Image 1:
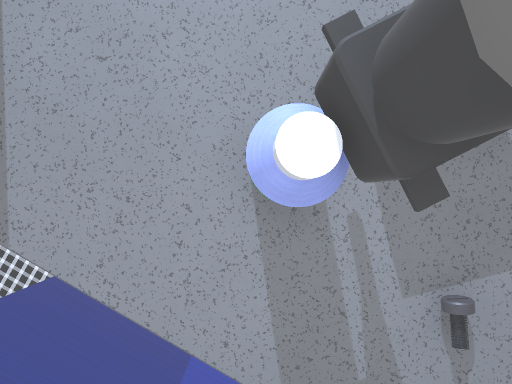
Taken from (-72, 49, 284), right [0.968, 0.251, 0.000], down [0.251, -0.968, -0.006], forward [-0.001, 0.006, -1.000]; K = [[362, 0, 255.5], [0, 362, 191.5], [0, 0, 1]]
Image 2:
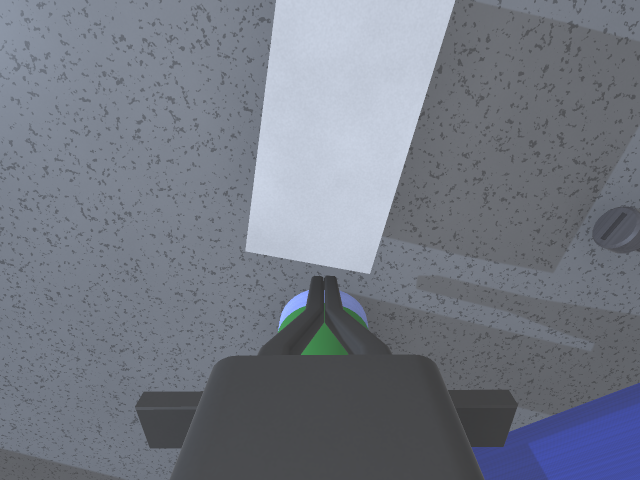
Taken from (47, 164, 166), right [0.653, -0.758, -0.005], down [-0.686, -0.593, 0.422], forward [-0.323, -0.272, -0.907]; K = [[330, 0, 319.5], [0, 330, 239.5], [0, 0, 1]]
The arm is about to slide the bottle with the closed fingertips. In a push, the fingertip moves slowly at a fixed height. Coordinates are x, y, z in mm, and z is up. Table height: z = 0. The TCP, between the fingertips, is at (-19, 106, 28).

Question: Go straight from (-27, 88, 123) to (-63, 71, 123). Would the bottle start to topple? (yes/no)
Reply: yes
